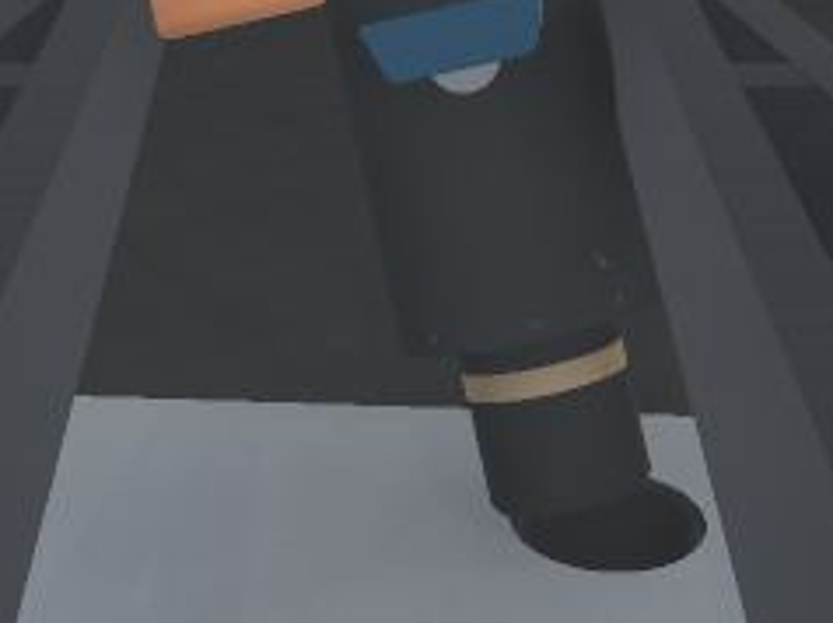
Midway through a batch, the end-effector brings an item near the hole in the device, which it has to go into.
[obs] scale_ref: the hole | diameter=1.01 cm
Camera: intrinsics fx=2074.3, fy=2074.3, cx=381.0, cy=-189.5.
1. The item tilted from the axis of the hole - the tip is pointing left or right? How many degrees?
14.5° right
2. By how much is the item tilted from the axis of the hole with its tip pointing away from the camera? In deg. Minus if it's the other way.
-15.2
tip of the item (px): [572, 491]
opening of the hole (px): [607, 519]
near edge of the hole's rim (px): [607, 567]
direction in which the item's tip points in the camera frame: [0.22, 0.97, -0.10]
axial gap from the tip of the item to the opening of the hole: 2 mm
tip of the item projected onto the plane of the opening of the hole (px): [571, 519]
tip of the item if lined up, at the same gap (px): [608, 491]
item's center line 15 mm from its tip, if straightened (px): [577, 237]
